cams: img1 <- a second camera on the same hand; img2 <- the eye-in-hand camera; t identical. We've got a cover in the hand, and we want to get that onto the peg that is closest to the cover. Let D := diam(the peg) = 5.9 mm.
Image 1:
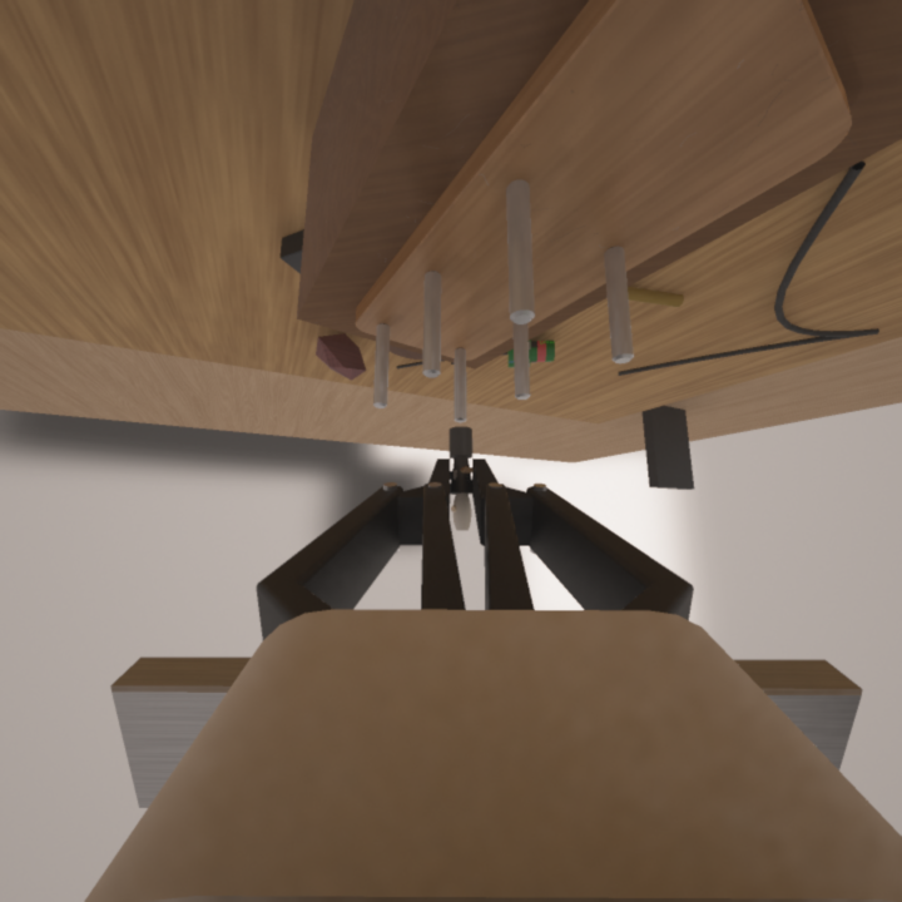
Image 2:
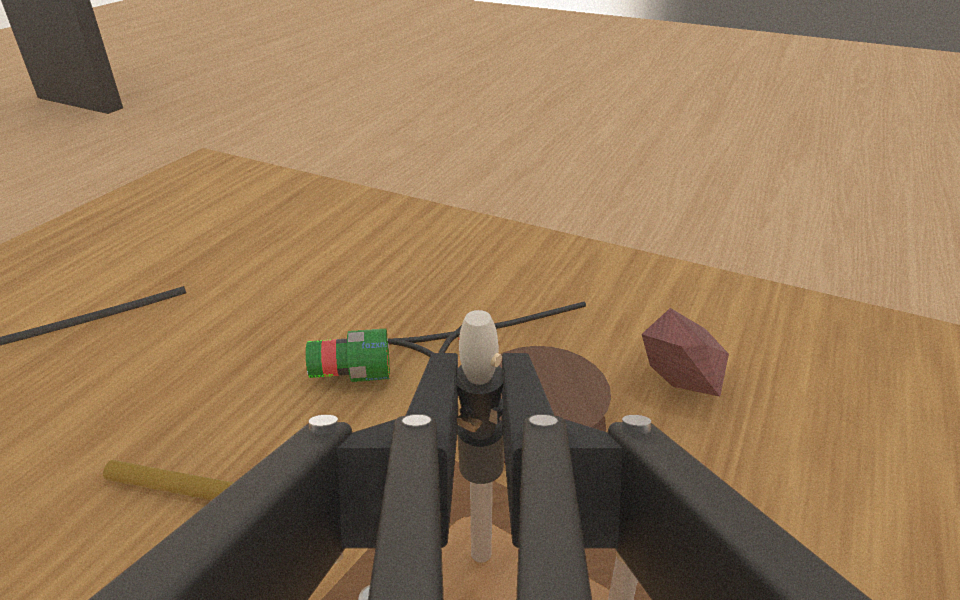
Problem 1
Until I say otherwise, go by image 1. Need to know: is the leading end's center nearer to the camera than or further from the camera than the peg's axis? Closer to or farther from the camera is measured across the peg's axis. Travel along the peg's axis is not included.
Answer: Nearer
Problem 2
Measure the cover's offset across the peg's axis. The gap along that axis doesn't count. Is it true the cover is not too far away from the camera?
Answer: Yes
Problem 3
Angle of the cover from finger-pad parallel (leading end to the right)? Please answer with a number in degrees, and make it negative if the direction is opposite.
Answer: -1
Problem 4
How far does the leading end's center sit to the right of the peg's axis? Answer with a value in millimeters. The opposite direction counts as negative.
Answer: 0.1
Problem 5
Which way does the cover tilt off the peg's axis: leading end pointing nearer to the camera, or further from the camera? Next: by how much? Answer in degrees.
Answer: Further, 1°
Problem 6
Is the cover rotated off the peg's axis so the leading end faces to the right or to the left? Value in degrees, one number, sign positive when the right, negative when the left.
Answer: -1
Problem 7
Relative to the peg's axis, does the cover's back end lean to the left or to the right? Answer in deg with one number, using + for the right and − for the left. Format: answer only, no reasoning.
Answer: 1
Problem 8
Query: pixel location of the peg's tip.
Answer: [460, 421]
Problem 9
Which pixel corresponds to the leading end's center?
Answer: [460, 429]
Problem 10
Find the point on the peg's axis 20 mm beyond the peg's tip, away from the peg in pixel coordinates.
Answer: [460, 462]
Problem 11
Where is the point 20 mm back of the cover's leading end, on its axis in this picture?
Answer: [461, 471]
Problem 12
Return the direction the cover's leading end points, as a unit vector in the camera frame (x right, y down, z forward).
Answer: [-0.01, -0.98, 0.20]
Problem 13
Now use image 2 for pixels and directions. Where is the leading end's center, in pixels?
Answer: [481, 466]
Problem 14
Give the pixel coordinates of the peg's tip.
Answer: [481, 467]
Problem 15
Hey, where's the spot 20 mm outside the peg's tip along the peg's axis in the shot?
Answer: [481, 411]
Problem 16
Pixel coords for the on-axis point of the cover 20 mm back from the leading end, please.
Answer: [480, 409]
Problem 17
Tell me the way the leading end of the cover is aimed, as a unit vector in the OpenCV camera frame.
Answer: [0.02, 0.81, 0.59]
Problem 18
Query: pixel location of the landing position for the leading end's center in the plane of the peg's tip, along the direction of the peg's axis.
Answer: [481, 479]
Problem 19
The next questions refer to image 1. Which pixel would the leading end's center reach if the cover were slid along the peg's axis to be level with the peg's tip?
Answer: [460, 419]
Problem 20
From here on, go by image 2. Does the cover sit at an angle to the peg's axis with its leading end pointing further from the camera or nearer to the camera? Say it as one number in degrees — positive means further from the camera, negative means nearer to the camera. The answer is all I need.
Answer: 1
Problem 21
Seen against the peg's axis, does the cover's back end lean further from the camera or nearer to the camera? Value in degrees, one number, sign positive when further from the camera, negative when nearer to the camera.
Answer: -1
